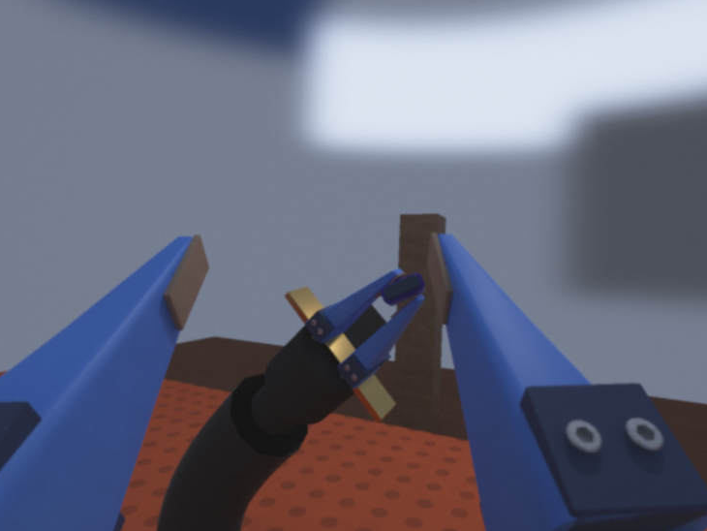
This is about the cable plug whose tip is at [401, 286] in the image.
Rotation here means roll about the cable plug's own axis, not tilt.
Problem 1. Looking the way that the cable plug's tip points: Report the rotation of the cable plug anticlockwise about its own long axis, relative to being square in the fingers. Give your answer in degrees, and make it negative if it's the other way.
15
